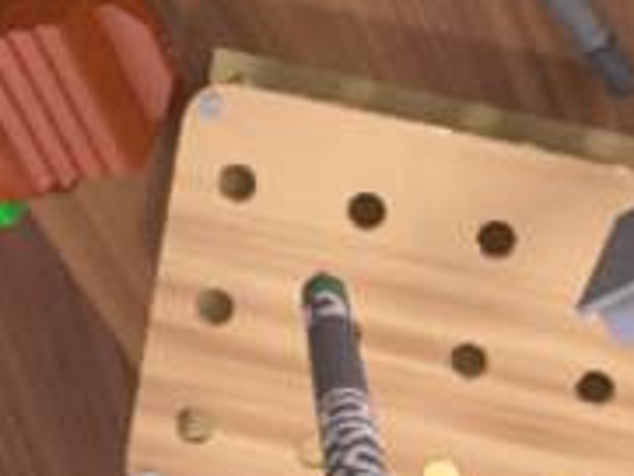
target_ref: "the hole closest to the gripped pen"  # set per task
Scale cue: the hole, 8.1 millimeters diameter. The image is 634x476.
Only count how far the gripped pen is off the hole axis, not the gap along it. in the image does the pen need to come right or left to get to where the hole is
right
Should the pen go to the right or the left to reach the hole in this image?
The right
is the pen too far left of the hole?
yes
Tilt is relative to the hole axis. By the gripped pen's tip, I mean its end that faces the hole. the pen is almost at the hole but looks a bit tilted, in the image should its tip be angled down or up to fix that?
its tip should be angled down.
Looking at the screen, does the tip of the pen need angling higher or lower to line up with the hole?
Lower
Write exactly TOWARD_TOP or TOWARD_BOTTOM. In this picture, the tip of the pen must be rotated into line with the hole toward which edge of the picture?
TOWARD_BOTTOM
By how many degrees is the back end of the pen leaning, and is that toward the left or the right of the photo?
11°, toward the right.
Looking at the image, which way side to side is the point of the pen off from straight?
Left
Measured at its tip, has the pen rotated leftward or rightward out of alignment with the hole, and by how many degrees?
Leftward, 11°
